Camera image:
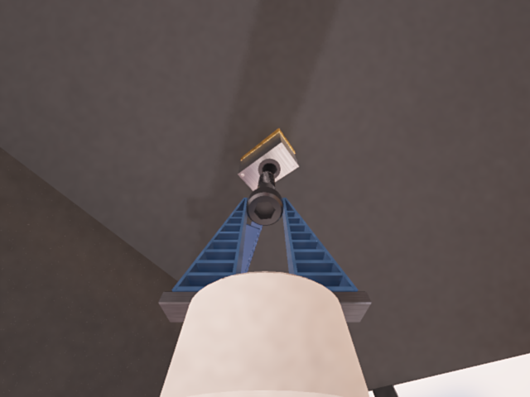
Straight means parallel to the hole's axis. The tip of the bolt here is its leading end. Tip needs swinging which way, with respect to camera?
Toward the camera.

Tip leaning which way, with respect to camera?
Away from the camera.

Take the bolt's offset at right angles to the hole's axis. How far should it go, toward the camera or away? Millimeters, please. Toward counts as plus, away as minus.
-9.1 mm

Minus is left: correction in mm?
3.5 mm

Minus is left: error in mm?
-3.5 mm
